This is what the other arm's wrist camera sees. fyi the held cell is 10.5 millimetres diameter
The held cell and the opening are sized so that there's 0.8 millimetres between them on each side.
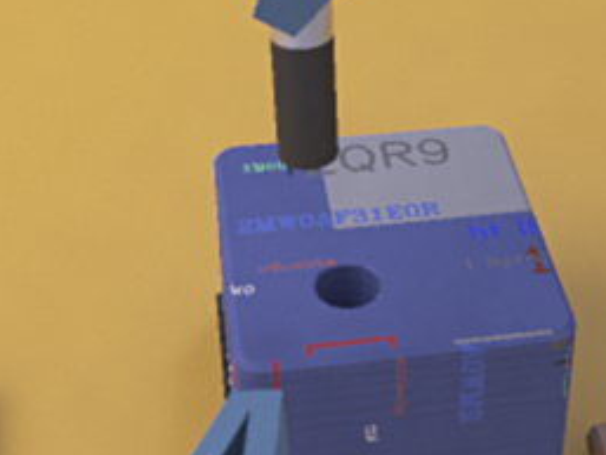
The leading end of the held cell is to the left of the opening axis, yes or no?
Yes

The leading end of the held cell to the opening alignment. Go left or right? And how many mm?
Right, 7 mm

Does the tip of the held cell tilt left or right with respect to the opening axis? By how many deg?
Right, 2°

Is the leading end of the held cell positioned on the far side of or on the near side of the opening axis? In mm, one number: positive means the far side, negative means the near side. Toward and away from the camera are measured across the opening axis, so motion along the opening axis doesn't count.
-3

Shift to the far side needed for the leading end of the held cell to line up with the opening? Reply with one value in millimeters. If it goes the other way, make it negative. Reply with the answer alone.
+3

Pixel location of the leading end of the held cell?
(308, 154)

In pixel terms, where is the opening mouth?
(348, 284)

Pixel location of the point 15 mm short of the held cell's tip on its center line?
(304, 79)

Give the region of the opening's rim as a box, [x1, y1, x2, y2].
[314, 263, 381, 307]

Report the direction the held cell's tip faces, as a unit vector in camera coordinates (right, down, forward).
[0.01, 0.86, 0.50]

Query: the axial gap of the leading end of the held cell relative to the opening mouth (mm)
32 mm

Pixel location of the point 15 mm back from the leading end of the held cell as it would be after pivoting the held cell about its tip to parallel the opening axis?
(306, 80)

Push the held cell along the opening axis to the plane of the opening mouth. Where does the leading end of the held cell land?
(311, 297)
